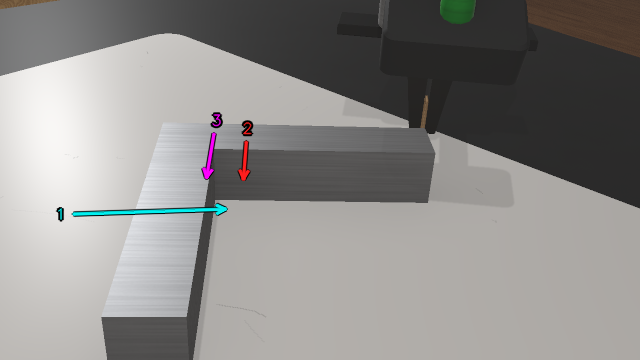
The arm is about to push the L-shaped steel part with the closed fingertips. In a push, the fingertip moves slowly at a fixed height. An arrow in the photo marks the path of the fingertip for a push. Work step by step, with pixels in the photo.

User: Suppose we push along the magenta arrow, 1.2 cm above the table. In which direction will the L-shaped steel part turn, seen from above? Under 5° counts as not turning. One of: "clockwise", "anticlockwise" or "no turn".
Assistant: Center of mass: [243, 197]
Path: [213, 134] to [206, 177]
Looking along the push, its line passes 1.9 cm right of the center of mass.
Pushing on the right turns it counterclockwise.
Answer: anticlockwise
